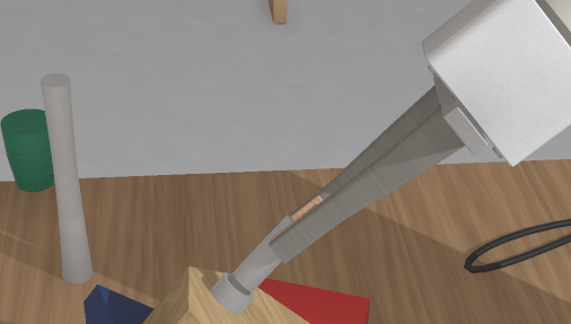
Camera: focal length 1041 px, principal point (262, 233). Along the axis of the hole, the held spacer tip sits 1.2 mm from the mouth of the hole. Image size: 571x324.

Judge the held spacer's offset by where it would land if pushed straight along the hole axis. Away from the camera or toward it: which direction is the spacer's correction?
Toward the camera.
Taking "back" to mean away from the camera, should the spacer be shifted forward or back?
forward
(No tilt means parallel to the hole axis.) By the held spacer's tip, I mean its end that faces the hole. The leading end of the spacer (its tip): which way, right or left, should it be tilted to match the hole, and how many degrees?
Right, 3.4°
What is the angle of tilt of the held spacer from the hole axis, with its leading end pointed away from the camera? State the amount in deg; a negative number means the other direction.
-5.5
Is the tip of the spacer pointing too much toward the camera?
Yes
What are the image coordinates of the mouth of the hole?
(239, 285)
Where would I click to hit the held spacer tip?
(242, 282)
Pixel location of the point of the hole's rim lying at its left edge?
(227, 276)
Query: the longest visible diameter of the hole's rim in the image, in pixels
29 px
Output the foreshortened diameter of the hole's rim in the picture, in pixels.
9 px
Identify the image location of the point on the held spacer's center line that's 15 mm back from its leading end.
(268, 254)
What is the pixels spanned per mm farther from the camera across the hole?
0.8
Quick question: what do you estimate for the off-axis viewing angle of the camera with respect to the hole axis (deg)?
72.3°
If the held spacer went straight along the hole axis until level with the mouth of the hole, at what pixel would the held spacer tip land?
(240, 284)
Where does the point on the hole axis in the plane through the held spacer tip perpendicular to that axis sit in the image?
(241, 283)
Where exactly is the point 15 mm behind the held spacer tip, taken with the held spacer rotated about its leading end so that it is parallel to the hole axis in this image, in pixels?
(266, 253)
